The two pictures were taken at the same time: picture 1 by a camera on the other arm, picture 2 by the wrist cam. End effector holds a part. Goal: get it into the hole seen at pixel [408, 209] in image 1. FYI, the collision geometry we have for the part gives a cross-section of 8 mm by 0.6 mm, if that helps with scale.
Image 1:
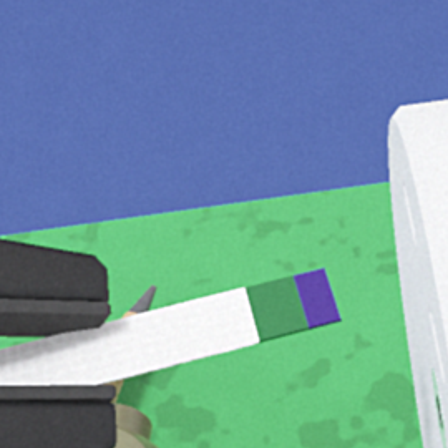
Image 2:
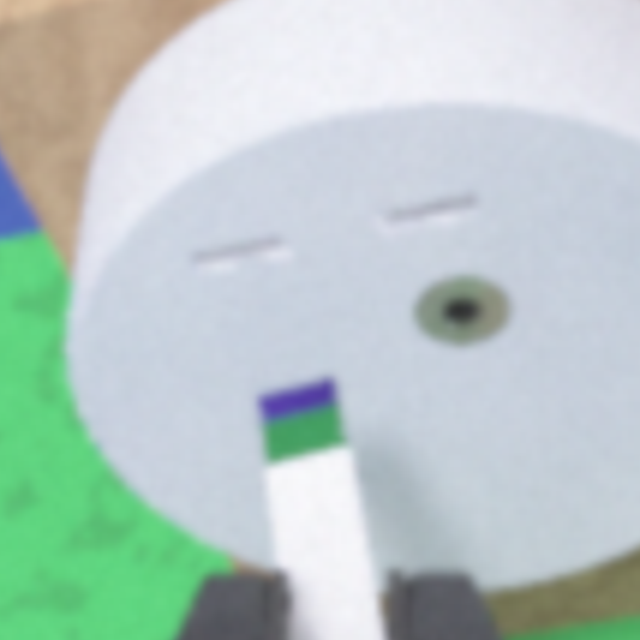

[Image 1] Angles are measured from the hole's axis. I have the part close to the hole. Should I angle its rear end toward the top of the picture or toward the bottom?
Top
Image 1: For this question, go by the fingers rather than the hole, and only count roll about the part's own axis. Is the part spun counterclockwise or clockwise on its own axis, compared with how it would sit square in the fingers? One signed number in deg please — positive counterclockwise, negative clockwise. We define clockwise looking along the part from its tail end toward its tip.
13
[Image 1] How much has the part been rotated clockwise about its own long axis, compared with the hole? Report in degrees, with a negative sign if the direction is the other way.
3
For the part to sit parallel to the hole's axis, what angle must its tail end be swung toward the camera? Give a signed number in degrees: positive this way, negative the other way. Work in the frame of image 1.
-7
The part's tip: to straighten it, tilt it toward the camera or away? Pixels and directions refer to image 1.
Toward, by 7°.
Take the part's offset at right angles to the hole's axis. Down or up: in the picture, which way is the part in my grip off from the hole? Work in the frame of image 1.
down
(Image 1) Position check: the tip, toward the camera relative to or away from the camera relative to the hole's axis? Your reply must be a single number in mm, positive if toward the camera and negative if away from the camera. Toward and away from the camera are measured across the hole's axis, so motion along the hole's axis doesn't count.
-5.4
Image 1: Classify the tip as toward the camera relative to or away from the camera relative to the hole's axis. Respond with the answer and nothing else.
Away
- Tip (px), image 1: (333,294)
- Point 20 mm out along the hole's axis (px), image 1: (239,234)
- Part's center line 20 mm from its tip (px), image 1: (167,336)
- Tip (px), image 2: (296,387)
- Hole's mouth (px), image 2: (239,253)
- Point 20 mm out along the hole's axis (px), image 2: (230,403)
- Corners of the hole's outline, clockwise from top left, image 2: (191,256), (280,237), (286,250), (198,269)
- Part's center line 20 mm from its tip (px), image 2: (320,537)
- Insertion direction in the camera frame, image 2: [0.00, -0.78, 0.62]
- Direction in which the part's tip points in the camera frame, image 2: [-0.13, -0.73, 0.67]
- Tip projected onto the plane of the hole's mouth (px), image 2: (298,314)
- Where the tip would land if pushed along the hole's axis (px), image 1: (416,280)
